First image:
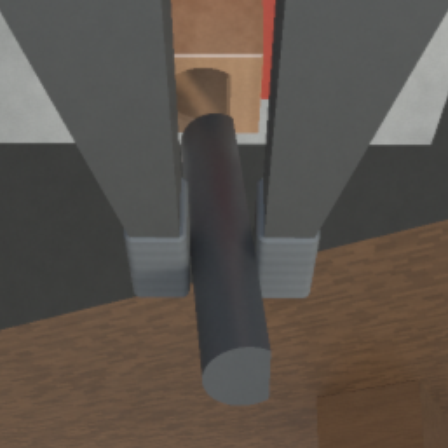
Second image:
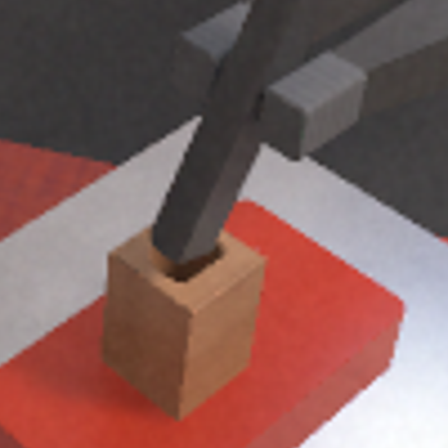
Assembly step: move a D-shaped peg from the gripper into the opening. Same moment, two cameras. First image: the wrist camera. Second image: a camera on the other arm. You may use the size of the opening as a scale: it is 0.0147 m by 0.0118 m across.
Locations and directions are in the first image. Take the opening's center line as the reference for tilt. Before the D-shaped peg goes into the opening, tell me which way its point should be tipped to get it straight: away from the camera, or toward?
Toward

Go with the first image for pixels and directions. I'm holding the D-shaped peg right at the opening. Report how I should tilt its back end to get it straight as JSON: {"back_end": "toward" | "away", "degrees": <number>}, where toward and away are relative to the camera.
{"back_end": "away", "degrees": 18.9}

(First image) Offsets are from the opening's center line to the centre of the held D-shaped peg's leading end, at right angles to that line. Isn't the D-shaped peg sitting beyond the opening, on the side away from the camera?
Yes

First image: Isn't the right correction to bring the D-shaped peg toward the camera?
Yes

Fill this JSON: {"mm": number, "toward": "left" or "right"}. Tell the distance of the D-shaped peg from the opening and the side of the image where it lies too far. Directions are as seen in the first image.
{"mm": 2.1, "toward": "right"}

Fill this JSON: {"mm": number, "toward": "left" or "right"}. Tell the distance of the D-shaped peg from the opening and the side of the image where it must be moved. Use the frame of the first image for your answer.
{"mm": 2.1, "toward": "left"}

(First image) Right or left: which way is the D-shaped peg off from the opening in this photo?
It's off to the right.

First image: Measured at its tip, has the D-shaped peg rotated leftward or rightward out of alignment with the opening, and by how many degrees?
Leftward, 4.6°

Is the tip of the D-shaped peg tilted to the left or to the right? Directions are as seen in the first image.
The tip is tilted to the left.
